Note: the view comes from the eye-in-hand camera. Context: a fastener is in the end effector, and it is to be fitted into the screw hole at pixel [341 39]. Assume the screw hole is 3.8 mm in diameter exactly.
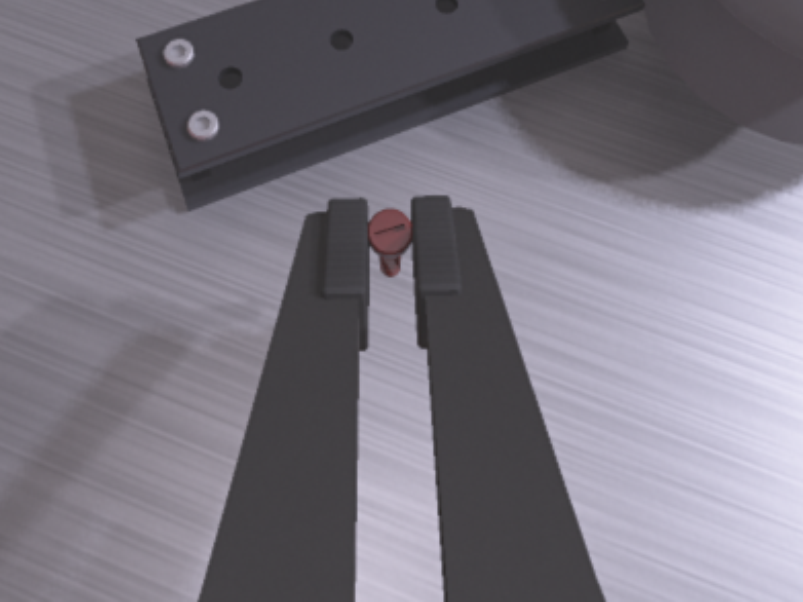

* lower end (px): (390, 266)
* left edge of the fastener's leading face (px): (379, 266)
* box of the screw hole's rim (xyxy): [329, 29, 353, 50]
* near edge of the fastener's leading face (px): (389, 277)
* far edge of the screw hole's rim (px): (342, 29)
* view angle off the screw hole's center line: 28.7 degrees
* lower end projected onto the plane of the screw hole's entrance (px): (390, 267)
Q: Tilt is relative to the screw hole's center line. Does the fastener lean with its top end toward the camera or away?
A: toward
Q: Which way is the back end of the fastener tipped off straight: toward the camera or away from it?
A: The back end is tipped toward the camera.
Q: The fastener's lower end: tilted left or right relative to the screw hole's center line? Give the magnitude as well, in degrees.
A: 2.2 degrees right
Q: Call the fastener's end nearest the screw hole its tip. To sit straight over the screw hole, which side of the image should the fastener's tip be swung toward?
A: Left
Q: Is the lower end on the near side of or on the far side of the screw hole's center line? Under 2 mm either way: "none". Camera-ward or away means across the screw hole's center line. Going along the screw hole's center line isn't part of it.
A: near side
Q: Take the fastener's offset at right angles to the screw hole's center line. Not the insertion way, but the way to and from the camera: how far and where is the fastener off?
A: 36 mm too close to the camera
